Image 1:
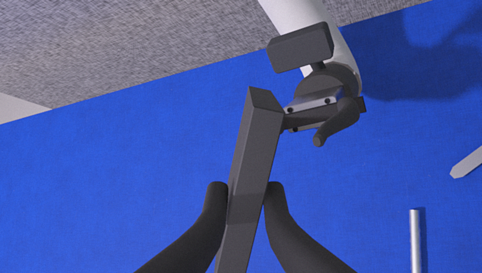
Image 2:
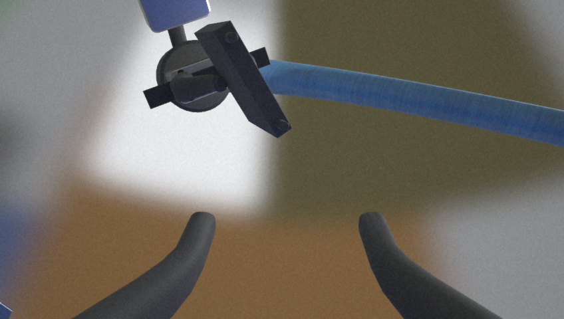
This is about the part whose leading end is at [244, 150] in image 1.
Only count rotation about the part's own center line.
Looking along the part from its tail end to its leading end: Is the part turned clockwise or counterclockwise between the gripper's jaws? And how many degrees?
12° clockwise
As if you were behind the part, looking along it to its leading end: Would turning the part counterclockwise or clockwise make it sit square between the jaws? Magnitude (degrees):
12° counterclockwise
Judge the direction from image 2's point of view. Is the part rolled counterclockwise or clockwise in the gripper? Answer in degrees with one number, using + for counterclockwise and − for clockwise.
12
